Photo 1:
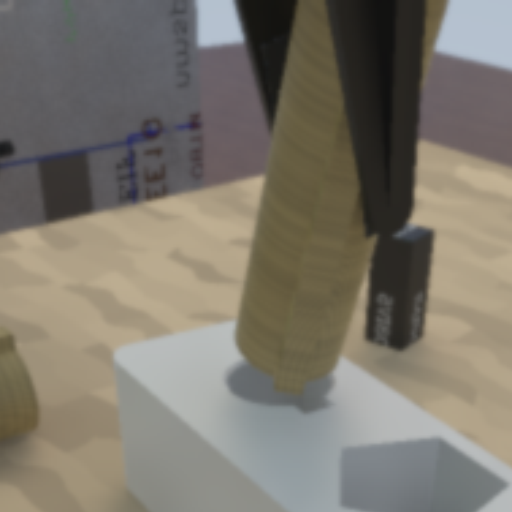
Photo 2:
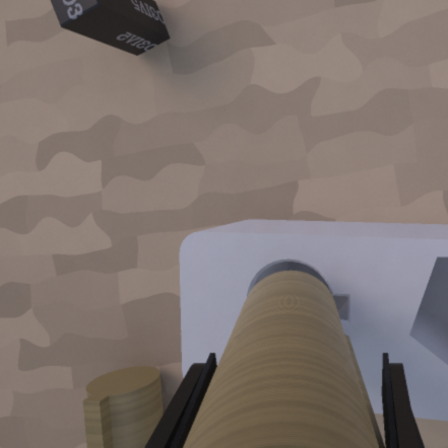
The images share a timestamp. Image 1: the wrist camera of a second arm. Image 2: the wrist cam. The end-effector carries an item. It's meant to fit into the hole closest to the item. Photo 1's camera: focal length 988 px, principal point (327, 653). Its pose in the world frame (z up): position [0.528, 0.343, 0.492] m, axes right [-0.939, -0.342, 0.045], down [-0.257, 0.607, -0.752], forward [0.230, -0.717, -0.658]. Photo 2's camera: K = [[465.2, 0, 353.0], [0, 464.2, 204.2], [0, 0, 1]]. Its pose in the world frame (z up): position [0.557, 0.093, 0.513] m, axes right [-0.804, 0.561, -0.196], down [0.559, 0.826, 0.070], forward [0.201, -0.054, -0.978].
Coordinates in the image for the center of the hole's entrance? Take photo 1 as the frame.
(279, 379)
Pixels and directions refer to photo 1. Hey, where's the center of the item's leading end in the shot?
(287, 344)
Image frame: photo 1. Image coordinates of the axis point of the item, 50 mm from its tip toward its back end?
(330, 171)
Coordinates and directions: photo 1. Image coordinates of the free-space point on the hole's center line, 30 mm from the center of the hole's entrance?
(280, 272)
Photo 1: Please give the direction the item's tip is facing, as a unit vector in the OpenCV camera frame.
[-0.23, 0.54, 0.81]
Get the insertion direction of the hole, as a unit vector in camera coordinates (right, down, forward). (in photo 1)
[-0.04, 0.75, 0.66]
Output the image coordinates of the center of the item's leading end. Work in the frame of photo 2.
(289, 316)
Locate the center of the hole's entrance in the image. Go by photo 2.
(290, 305)
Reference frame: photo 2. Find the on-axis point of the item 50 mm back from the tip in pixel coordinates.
(286, 389)
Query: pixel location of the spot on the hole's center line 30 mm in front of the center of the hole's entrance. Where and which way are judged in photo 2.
(254, 336)
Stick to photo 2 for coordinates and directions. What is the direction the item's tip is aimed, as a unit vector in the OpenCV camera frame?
[-0.12, -0.06, 0.99]
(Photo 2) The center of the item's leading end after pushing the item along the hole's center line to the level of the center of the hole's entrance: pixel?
(301, 306)
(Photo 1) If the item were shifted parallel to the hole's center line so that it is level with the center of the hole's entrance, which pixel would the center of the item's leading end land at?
(286, 384)
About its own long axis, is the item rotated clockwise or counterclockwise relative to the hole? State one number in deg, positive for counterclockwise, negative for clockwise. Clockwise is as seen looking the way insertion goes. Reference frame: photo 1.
-31
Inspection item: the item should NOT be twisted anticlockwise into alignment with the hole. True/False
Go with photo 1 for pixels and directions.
False
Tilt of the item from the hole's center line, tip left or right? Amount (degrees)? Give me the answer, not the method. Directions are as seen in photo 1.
Left, 11 deg
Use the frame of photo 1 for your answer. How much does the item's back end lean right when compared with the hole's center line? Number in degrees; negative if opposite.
+11
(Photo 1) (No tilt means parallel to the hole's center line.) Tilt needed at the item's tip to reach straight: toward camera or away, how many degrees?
Toward, 15°
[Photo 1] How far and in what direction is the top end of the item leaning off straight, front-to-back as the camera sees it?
15° toward the camera
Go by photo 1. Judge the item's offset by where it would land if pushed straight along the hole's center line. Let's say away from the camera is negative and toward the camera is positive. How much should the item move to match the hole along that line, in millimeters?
-3.3 mm
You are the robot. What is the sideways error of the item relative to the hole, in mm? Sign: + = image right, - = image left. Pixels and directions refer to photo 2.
+4.0 mm
